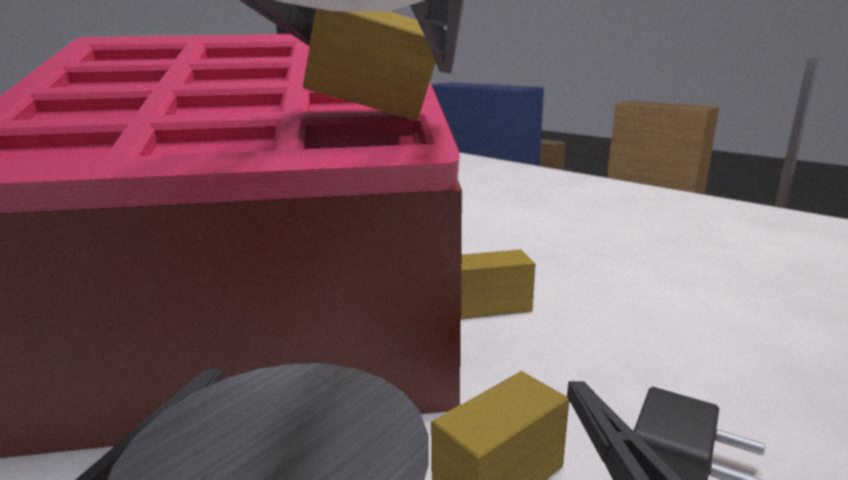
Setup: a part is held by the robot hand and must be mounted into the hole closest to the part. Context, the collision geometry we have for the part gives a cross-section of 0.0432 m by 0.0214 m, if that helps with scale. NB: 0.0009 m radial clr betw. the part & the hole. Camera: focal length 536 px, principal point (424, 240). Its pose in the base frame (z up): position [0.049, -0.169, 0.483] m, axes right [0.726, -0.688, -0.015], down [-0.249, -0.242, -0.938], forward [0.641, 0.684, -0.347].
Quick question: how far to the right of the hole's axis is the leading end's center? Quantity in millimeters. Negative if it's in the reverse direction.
0.0
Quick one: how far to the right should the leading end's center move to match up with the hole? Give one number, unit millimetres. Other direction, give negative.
0.0
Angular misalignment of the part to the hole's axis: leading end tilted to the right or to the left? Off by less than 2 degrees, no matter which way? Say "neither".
left
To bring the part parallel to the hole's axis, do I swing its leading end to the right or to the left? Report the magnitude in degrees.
15 degrees right
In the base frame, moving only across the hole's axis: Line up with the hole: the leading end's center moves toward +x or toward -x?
-x
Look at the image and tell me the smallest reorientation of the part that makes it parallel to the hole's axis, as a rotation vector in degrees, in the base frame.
[-8, -13, -4]
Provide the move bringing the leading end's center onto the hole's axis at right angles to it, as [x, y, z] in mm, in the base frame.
[-6.6, -8.7, -3.1]
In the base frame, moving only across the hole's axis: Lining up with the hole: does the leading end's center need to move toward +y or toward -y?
-y
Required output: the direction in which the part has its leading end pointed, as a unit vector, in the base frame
[-0.07, 0.36, -0.93]
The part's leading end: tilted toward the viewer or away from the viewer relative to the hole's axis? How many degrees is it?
1 degree toward
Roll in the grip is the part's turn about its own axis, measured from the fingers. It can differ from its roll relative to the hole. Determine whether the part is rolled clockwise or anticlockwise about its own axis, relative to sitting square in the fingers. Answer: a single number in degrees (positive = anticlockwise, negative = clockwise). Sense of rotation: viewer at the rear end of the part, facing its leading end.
14
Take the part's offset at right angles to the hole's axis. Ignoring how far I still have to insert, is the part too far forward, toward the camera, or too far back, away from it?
It's too far back.
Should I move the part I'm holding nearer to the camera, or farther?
I should move it nearer.
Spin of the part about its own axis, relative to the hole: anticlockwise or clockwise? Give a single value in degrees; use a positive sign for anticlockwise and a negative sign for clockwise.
-9
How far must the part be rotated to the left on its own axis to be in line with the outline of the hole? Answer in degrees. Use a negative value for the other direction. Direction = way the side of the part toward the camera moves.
-9
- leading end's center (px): (363, 96)
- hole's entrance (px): (365, 130)
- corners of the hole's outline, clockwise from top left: (305, 120), (420, 116), (429, 141), (302, 146)
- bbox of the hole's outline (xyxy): [302, 116, 429, 146]
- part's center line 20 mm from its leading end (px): (376, 44)
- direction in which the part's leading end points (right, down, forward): [-0.29, 0.80, 0.52]
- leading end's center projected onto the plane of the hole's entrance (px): (364, 118)
